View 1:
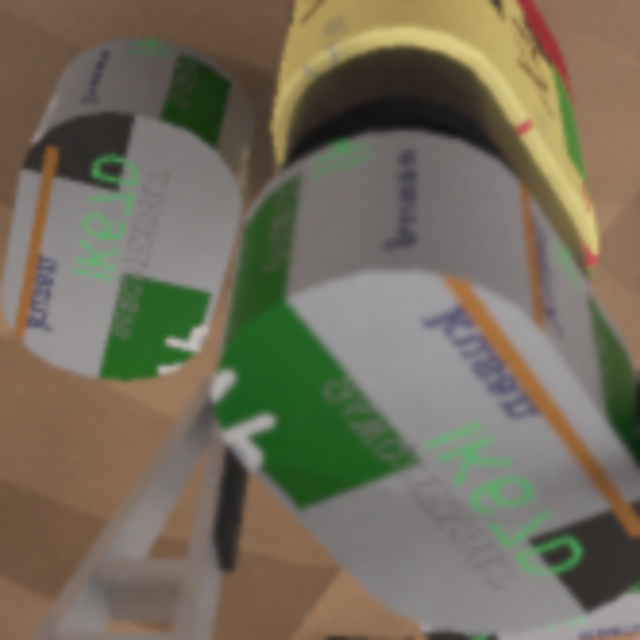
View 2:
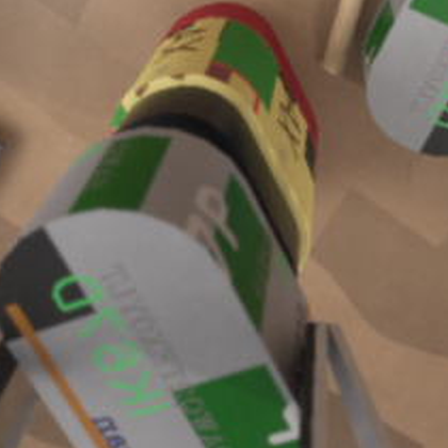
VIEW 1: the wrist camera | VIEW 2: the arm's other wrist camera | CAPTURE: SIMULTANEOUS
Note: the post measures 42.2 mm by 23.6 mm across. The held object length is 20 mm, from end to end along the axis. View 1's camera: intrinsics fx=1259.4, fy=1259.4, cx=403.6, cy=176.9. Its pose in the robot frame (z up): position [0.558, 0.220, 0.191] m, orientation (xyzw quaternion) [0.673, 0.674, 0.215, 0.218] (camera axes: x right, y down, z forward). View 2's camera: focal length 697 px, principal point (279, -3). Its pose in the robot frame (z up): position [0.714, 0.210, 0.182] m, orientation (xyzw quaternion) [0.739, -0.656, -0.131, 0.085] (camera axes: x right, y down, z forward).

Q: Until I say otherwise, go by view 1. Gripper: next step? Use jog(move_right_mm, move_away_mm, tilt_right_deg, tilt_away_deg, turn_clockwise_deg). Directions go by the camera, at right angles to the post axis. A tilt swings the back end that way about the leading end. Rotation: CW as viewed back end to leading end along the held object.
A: jog(0.0, 0.0, 0, 0, 0)
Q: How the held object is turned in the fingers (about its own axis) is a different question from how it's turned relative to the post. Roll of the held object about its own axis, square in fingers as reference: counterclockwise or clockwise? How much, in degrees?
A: 28 degrees counterclockwise
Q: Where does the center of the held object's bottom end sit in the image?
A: (444, 322)
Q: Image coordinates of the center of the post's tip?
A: (442, 257)
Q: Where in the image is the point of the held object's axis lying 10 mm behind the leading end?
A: (446, 394)
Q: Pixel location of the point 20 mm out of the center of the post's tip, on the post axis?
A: (446, 392)
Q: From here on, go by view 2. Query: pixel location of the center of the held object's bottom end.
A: (186, 270)
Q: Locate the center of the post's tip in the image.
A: (199, 228)
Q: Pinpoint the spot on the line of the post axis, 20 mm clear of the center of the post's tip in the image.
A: (171, 318)
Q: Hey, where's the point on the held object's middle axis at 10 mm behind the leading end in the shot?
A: (171, 320)
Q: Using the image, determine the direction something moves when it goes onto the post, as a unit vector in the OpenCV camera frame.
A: [0.08, -0.30, 0.95]
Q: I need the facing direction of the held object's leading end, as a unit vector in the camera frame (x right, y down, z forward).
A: [0.08, -0.30, 0.95]
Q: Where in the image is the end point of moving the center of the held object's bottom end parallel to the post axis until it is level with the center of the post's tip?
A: (199, 228)
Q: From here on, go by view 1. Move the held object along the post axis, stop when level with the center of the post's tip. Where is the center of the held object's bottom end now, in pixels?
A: (442, 257)
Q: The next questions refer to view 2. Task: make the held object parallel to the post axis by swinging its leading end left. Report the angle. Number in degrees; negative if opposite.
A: 0
